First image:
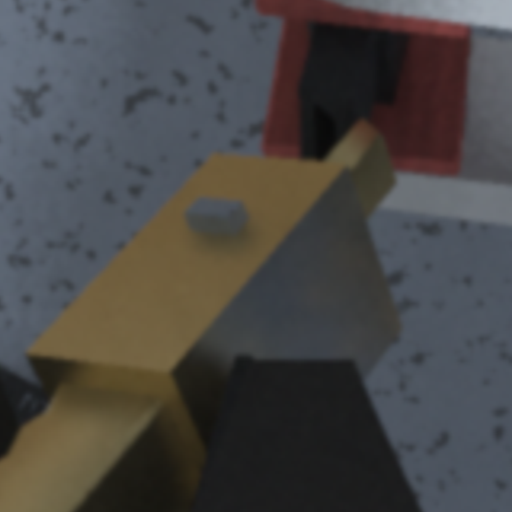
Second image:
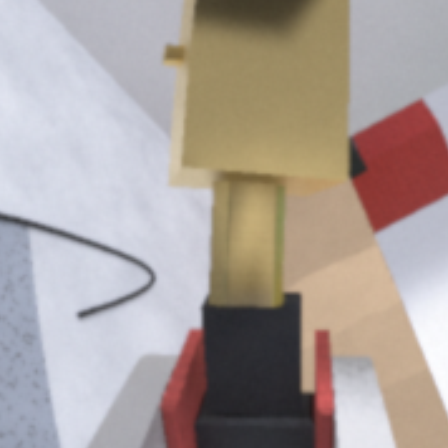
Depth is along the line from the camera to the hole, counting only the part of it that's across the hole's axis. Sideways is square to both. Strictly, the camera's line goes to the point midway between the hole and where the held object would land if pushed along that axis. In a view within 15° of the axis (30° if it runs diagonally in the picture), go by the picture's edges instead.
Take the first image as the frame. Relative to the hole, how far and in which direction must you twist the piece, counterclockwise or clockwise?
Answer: Twist it 19° clockwise.
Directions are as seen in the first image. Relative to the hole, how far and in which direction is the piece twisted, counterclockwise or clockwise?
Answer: It's twisted 19° counterclockwise.
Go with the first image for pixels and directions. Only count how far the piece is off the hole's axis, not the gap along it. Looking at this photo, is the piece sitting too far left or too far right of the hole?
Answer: It's sitting too far right.
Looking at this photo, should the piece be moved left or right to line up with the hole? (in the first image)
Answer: It should be moved left.
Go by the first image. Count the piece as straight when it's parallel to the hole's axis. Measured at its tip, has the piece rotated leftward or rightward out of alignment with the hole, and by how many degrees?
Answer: Rightward, 19°
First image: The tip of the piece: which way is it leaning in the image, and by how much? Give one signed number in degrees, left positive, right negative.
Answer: -19°
